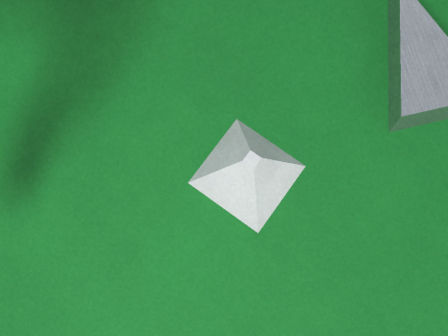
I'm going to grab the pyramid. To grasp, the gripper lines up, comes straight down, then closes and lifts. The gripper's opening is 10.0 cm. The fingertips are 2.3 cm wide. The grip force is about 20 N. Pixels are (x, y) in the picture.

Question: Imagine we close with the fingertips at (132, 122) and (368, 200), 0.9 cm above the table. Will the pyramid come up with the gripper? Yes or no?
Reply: No
